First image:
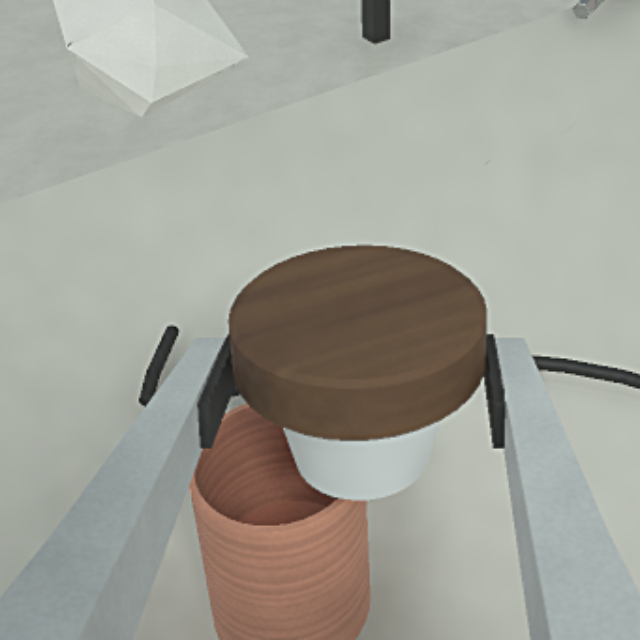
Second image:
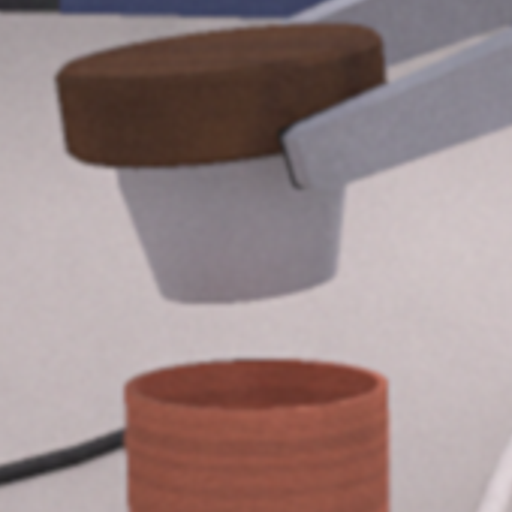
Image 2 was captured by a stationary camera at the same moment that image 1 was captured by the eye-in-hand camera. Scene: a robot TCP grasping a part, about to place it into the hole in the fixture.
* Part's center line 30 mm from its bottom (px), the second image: (220, 65)
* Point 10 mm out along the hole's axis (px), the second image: (255, 308)
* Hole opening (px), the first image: (276, 459)
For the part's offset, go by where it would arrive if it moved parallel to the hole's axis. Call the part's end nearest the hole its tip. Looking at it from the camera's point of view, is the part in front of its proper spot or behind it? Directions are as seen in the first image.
front
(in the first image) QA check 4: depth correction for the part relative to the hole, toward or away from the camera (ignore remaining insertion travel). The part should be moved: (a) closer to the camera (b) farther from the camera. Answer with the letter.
b
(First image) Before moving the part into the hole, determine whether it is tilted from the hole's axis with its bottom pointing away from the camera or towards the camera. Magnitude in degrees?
Towards, 7.0°
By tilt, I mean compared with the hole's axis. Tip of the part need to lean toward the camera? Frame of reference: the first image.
No
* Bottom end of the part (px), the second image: (249, 282)
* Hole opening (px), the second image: (256, 383)
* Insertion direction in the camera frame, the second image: [0.00, 0.98, 0.22]
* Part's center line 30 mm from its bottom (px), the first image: (358, 315)
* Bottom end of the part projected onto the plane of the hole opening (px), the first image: (364, 490)
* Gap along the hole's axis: 10 mm
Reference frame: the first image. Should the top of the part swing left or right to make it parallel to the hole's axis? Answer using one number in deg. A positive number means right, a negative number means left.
-1.1
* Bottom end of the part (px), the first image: (362, 453)
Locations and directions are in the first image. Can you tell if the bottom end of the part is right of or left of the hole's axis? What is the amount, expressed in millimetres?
Right, 16 mm
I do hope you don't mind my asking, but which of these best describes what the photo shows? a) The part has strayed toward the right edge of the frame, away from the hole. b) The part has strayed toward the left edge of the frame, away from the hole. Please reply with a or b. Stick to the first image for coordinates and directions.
a
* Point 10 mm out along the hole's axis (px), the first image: (272, 422)
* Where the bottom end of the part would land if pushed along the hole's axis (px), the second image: (250, 355)
